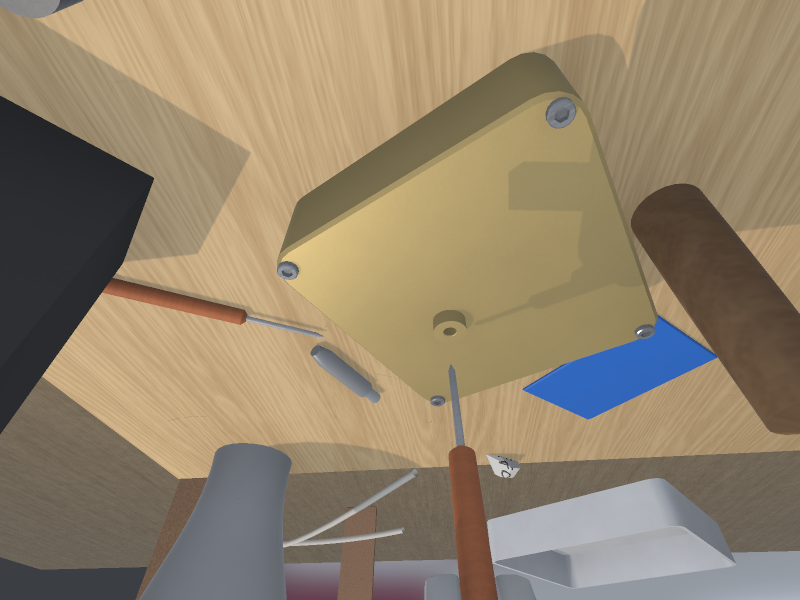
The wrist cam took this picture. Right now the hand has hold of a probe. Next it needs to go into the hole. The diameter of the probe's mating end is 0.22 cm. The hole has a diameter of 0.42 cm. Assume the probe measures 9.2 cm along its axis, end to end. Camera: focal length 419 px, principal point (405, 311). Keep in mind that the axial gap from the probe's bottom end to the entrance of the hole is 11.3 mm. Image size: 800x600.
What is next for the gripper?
Tilt the probe's tail end 15.2° away from the viewer, pivoting on its tip. Shift the probe 2.5 mm toward the viewer. Then guide it straight in.
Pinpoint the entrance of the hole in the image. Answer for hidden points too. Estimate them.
(450, 332)
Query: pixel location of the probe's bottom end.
(450, 364)
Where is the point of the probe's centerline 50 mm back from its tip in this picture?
(468, 512)
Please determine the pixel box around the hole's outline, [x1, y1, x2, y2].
[443, 327, 456, 336]
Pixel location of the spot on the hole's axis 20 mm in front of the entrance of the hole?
(454, 383)
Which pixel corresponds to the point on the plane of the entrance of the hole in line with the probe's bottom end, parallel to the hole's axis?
(448, 337)
